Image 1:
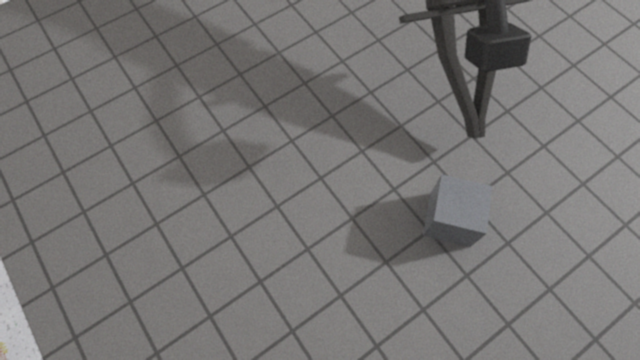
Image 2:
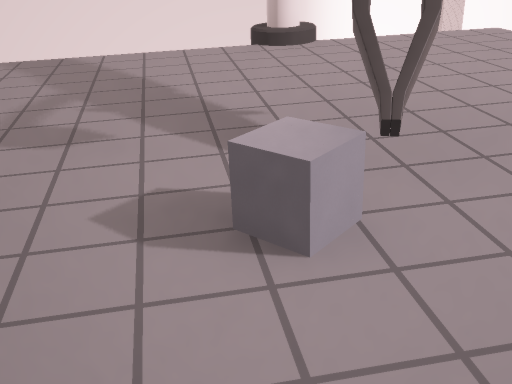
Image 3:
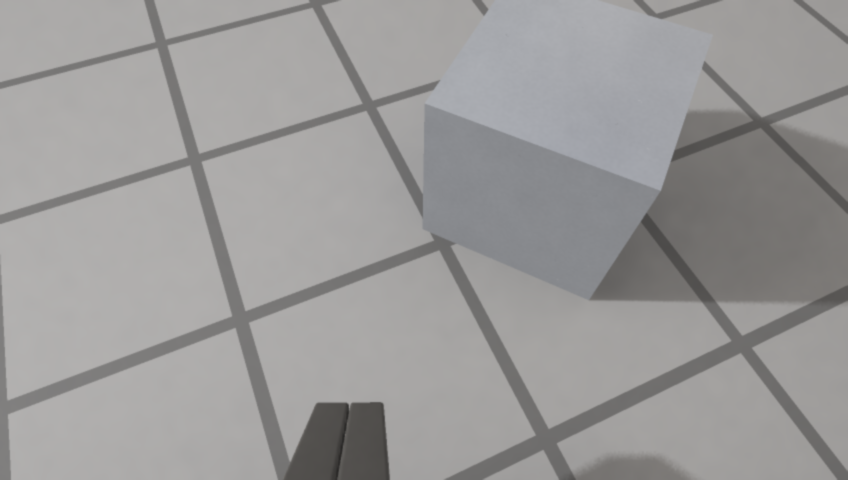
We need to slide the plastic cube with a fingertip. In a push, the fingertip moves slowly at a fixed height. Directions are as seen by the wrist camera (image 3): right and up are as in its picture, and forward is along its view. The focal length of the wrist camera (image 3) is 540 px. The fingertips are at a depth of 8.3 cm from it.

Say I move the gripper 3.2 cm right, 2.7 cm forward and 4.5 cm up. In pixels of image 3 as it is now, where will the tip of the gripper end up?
[528, 174]

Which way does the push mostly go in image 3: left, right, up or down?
up

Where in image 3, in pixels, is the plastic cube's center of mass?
[551, 142]

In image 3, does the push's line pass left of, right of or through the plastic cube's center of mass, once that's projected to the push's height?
Through it

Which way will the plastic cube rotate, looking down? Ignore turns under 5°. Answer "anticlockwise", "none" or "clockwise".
none

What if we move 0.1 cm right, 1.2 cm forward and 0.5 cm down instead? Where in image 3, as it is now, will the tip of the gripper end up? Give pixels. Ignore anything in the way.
[364, 446]
